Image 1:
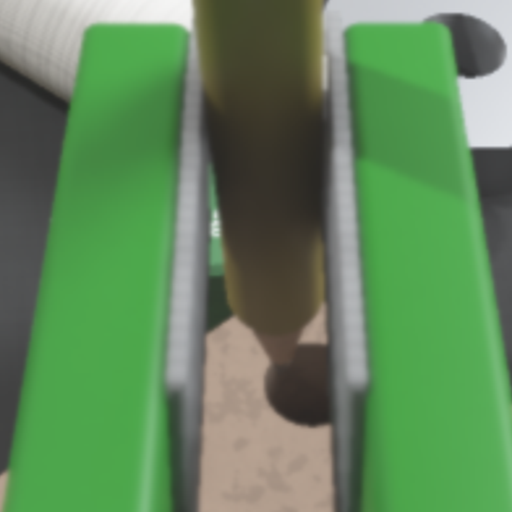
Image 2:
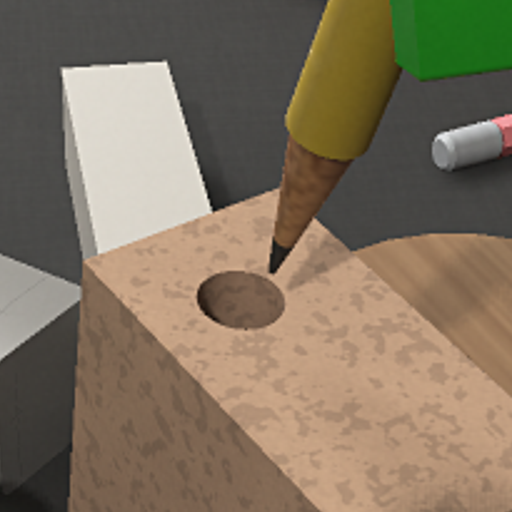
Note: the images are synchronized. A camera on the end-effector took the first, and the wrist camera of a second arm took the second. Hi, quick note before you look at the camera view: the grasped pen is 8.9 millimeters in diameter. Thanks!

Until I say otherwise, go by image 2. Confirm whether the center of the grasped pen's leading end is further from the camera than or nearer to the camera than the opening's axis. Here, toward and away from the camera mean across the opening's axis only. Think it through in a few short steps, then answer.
Image 2: leading end at [271, 271], opening at [241, 299]
Image 1: leading end at [281, 370], opening at [312, 384]
Let g be the gap along the axis, d the offset away from image 2's camera, and s the offset to the right in image 2
s ≈ 2.9 mm
In image 2 it looks 3.5 mm out along the axis: 0.77 g + 0.64 d - 0.01 s = 3.5
In image 1 it looks -3.2 mm across the axis (right is positive): 1.0 d - 0.01 s = -3.2
Solving: g = 7.2 mm, d = -3.2 mm
Answer: Nearer
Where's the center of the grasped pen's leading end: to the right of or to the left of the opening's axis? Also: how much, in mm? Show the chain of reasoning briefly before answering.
Leading end at [271, 271], opening at [241, 299]
Gap along the axis ≈ 7.2 mm
Pushed straight in, it lands at [263, 321]
Its miss has a component of 25.3 px to the right
Scale that way ≈ 8.81 px/mm
Offset = 25.3 / 8.81 = 2.9 mm
Answer: 2.9 mm right
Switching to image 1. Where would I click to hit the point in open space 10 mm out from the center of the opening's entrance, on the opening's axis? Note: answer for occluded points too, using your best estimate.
[314, 332]
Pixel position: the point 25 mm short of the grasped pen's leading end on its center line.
[274, 263]
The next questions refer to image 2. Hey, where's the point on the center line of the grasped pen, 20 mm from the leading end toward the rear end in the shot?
[330, 124]
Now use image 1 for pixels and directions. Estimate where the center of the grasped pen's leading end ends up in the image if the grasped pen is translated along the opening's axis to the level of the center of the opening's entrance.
[280, 406]
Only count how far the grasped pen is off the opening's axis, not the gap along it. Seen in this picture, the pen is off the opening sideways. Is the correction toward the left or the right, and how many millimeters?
Toward the right, 3.2 mm
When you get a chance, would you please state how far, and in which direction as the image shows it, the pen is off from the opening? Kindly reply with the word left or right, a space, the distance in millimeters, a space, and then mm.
left 3.2 mm
